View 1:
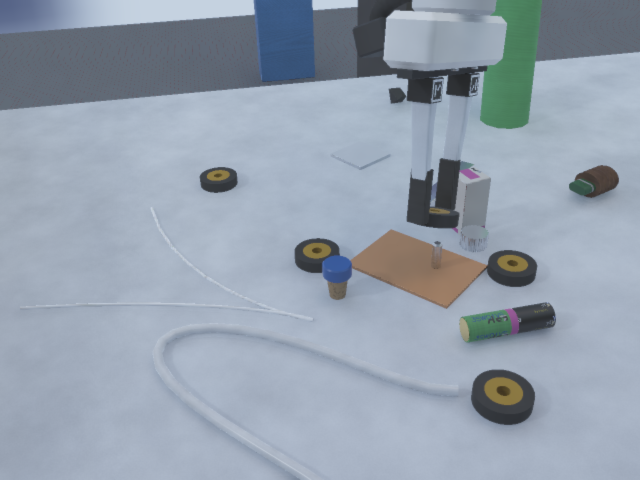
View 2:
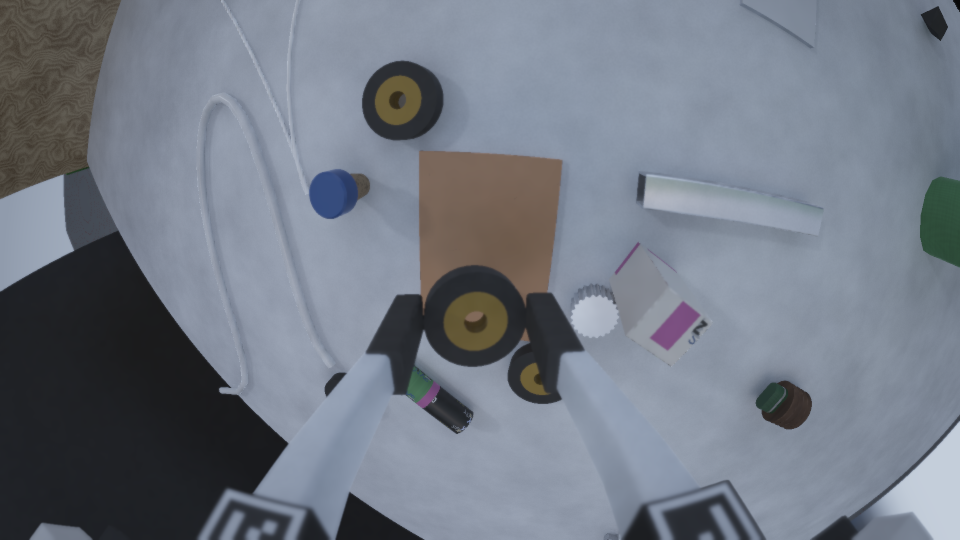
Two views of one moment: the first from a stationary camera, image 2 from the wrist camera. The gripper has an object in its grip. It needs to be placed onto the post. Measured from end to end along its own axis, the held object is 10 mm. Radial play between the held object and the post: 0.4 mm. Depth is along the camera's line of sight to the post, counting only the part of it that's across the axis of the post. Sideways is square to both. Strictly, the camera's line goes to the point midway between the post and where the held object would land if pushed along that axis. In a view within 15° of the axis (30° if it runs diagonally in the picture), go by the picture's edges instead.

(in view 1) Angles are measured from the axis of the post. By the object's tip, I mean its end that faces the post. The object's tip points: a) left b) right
a
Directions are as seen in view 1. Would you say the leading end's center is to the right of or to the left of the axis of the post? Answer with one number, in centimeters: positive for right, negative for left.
-0.43
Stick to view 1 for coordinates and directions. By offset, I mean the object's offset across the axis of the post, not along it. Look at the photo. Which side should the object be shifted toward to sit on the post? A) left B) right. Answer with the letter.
B
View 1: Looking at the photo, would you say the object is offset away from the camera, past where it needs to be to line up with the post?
Yes
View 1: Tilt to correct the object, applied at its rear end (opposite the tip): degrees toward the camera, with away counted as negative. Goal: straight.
21°
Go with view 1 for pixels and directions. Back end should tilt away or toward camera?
toward
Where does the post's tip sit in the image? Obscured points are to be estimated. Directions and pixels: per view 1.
(437,242)
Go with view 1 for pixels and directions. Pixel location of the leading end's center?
(433,223)
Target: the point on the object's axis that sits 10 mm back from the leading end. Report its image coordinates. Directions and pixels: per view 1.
(435,210)
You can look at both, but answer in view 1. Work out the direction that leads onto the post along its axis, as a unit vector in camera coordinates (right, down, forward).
[0.03, 0.84, 0.54]
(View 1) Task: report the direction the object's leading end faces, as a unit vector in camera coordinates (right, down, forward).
[-0.08, 0.97, 0.22]
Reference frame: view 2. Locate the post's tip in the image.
(482,303)
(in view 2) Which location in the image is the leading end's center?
(472,311)
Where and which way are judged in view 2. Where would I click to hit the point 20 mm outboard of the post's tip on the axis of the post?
(471,326)
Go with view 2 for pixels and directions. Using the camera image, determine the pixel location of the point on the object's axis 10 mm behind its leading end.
(475,322)
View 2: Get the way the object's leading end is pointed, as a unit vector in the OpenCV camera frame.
[-0.12, -0.30, 0.95]
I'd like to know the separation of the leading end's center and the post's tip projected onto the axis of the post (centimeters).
1.65
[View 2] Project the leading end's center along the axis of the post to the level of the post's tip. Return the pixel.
(481,293)
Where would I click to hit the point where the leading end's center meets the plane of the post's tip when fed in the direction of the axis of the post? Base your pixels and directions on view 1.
(432,241)
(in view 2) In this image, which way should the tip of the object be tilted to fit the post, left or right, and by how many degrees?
Right, 16 degrees
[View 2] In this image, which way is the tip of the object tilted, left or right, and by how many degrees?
Left, 16 degrees
